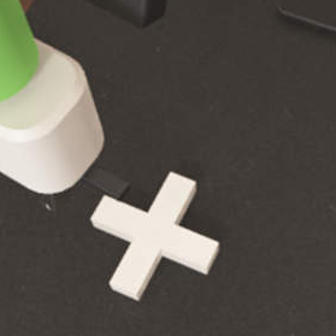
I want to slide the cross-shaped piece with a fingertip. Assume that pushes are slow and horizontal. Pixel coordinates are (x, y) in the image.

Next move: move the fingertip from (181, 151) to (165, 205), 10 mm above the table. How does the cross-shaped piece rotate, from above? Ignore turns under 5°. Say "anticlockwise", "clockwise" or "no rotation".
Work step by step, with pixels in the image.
In the image, it goes mostly down.
The center of mass is at (155, 234).
The push's line passes through the center of mass.
Pushing down, through the center of mass, slides it with almost no turn.
Answer: no rotation
